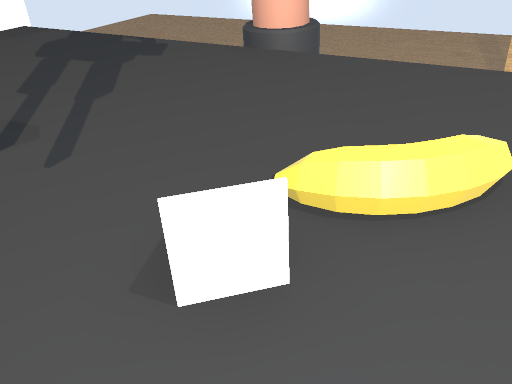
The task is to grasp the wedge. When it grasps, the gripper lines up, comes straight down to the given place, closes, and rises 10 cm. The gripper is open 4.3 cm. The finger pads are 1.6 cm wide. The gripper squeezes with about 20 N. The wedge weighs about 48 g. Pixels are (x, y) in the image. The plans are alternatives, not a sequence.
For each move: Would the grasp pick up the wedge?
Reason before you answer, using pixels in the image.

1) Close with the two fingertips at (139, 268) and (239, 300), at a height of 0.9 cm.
Way in: clear.
The fingers overlap it by 3.6 cm from their tips.
They meet a corner or a slope.
That's too steep for friction to hold.
Answer: No

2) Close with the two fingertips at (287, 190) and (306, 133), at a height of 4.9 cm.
Way in: clear.
Between the pads: nothing. They close 0.4 cm short of it.
Answer: No
